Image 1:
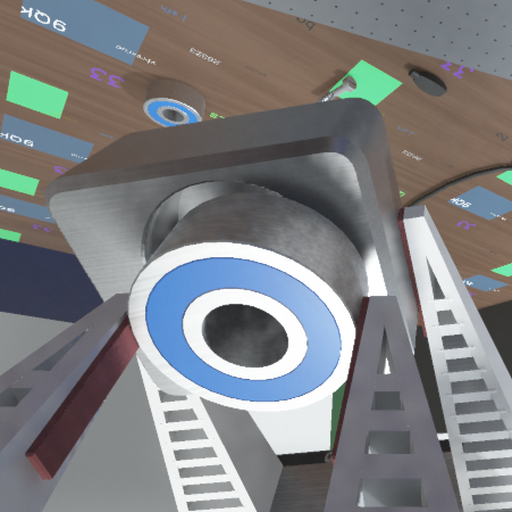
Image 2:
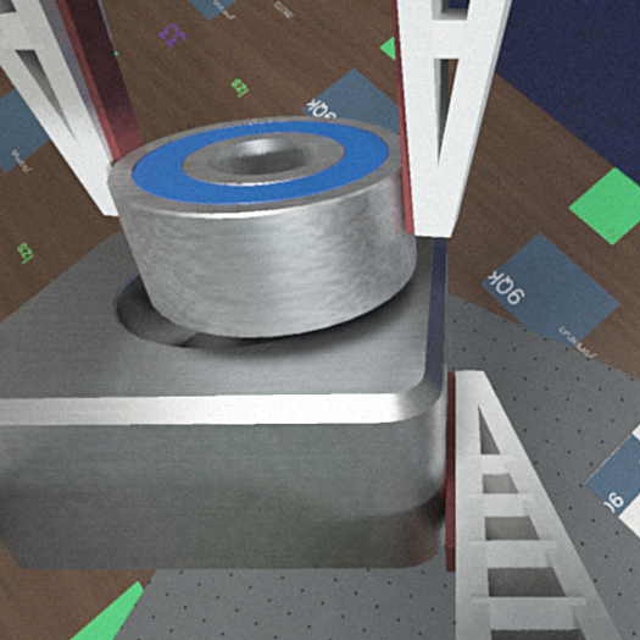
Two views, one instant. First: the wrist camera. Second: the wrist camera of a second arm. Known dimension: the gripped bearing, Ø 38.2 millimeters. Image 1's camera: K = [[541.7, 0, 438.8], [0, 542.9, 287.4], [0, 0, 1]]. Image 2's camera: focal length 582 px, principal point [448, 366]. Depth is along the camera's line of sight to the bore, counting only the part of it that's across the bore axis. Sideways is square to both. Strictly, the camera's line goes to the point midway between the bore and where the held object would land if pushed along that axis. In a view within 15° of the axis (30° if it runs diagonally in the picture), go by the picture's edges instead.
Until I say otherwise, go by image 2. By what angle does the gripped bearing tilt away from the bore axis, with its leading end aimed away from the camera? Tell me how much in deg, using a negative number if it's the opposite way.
3
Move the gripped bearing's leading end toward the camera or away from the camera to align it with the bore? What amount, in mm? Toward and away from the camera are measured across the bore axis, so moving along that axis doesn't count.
Away, 2.7 mm
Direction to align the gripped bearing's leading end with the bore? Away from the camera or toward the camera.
Away
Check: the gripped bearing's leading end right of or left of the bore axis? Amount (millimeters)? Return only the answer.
Right, 5.0 mm
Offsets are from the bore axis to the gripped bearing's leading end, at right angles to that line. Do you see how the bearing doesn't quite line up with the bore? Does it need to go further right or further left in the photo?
It needs to go further left.
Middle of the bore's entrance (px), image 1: [244, 274]
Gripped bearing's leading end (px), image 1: [269, 282]
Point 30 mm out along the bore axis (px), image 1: [180, 381]
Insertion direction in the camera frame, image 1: [0.02, -0.55, 0.83]
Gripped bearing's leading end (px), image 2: [287, 262]
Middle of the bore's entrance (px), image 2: [255, 277]
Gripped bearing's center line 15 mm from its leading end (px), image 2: [266, 160]
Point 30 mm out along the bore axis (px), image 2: [203, 54]
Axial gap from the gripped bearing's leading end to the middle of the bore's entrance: 2.8 mm
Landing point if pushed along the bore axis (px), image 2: [290, 279]
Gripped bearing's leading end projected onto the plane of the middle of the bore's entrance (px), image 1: [273, 275]
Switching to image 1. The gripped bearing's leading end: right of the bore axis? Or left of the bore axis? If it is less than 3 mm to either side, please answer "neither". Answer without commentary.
Right
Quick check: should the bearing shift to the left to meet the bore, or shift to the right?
It should shift to the left.
